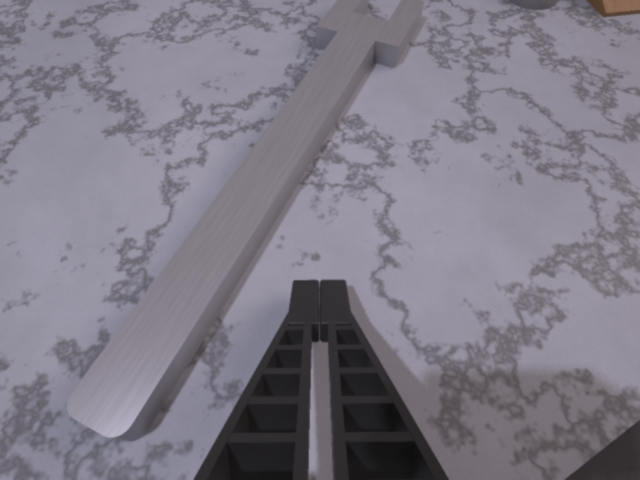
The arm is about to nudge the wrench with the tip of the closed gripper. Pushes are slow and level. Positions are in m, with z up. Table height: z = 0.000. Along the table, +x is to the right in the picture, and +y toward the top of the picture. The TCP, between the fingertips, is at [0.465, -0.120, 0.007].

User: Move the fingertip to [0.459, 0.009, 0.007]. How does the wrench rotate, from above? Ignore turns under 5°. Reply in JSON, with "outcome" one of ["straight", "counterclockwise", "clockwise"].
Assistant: {"outcome": "straight"}

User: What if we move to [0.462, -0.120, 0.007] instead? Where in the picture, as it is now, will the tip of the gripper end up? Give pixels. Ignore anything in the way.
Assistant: [311, 285]

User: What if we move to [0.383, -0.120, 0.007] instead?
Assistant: [116, 288]

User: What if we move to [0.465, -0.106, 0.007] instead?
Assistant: [319, 256]

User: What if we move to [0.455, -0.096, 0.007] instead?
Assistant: [296, 236]
